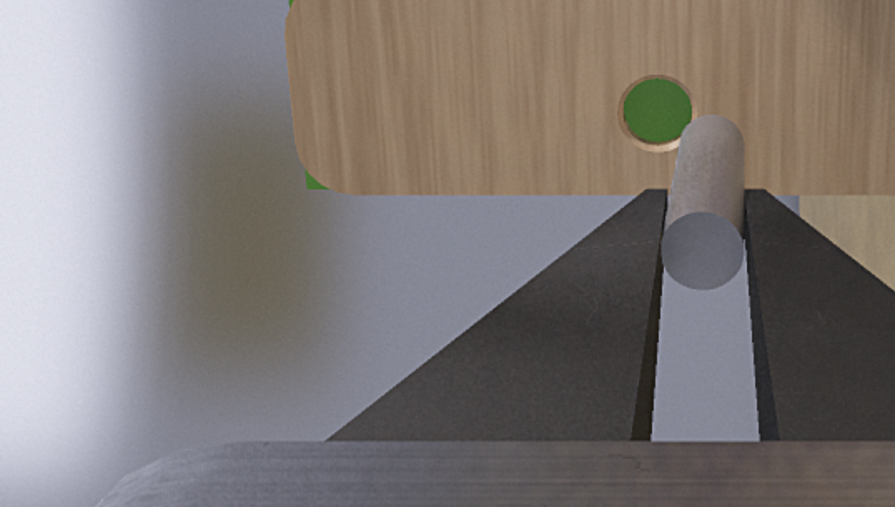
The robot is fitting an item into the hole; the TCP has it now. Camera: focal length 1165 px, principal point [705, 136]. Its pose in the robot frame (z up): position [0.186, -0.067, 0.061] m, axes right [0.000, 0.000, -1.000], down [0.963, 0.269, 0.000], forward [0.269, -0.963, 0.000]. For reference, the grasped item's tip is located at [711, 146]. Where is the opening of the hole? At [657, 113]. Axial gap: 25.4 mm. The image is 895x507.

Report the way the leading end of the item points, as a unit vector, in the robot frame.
[-0.02, -1.00, -0.03]
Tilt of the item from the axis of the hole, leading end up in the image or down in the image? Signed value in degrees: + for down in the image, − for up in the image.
-1
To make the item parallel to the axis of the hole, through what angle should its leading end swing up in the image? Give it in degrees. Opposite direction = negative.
-1
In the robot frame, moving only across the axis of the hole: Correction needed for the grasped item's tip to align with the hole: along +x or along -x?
+x
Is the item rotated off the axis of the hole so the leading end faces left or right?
right
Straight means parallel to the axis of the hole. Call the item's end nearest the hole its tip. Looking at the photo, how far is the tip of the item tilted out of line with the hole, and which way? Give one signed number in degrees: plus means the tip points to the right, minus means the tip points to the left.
2°
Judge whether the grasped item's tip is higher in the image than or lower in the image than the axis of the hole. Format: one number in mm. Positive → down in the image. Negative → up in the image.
-1.0
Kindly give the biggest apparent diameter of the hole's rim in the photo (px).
70
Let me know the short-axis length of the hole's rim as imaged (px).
67
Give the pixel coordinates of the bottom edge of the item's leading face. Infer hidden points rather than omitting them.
[711, 176]
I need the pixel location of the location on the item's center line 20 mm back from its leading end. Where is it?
[708, 185]
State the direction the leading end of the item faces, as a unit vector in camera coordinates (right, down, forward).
[0.03, -0.29, 0.96]
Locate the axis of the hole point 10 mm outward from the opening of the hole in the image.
[655, 127]
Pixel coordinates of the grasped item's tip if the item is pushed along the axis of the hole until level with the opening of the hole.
[711, 108]
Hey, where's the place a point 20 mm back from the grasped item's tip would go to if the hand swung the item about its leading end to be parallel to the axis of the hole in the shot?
[712, 182]
